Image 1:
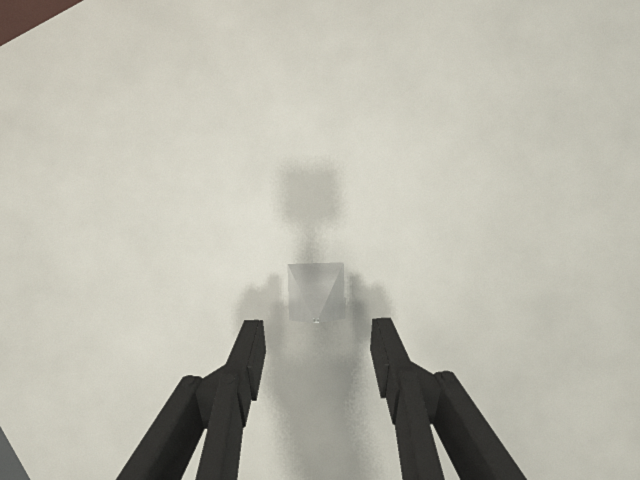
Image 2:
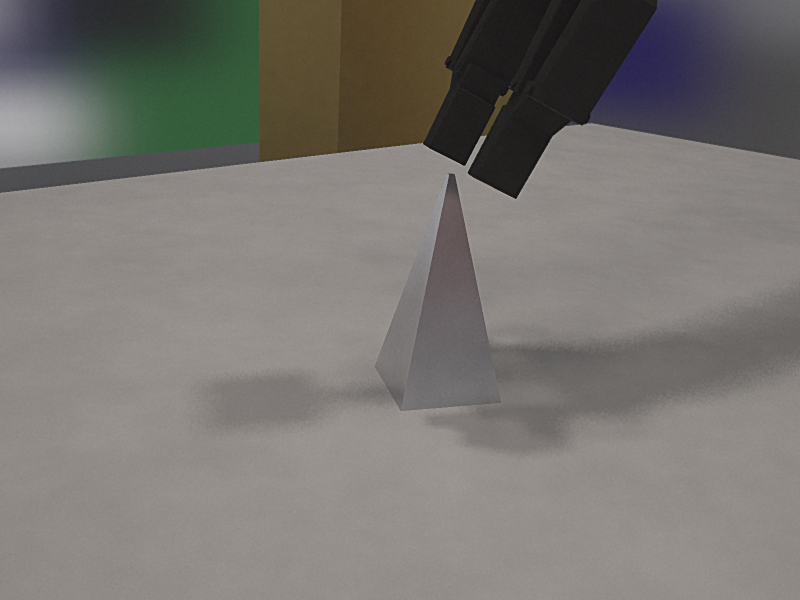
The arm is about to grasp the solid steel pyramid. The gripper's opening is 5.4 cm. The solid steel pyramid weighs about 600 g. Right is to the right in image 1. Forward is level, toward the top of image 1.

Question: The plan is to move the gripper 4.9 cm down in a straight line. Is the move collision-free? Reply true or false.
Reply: true
